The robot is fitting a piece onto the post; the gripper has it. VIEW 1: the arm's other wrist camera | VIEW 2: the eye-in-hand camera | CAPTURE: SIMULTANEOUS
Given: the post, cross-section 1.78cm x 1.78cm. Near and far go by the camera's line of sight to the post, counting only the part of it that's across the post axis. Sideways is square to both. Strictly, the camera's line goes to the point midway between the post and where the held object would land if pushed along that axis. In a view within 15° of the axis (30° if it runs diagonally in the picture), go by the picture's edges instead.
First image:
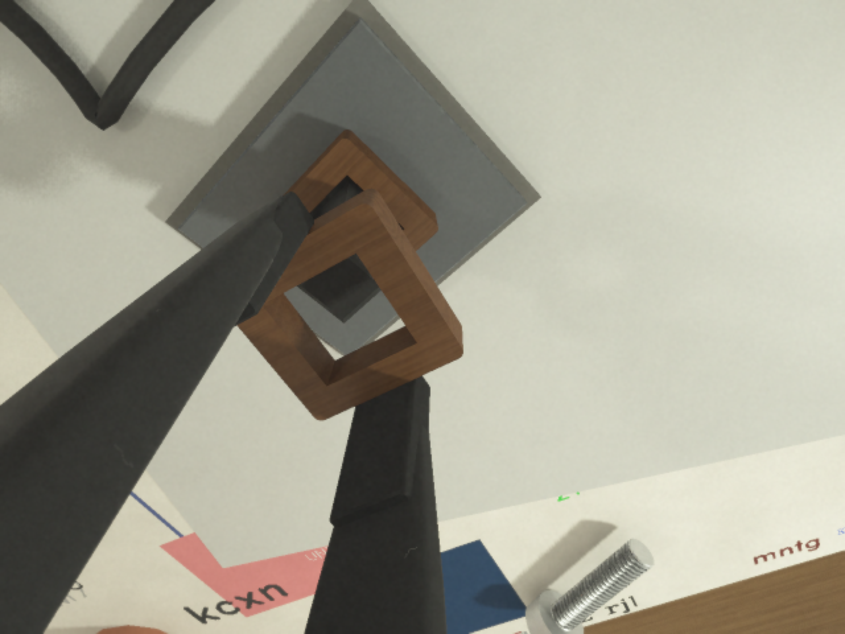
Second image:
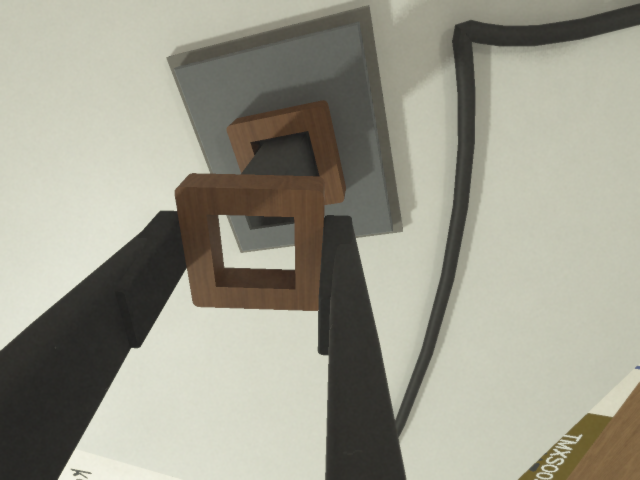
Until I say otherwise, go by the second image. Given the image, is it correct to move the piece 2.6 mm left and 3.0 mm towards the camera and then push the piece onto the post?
Not yet. Swing the piece's back end 3.5° left and 4.8° away from the camera, pivoting on its leading end. Roll it 13.6° counterclockwise, as seen from its back end. Then make that move, and slide it straight on.
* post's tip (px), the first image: (340, 285)
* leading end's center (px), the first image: (348, 301)
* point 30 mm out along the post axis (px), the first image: (329, 355)
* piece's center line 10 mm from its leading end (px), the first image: (341, 322)
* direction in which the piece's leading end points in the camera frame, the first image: [0.04, -0.48, 0.87]
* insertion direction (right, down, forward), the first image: [-0.05, -0.53, 0.85]
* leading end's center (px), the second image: (259, 235)
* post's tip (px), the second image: (265, 206)
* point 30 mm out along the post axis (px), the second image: (238, 256)
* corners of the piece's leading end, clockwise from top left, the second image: (186, 172), (325, 176), (322, 290), (203, 286)
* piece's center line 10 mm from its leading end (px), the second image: (253, 252)
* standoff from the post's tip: 12.6 mm
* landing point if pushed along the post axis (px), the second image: (268, 216)
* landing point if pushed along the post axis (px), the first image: (351, 275)

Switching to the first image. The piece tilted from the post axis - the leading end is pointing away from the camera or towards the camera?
away

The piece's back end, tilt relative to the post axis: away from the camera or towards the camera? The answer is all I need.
towards
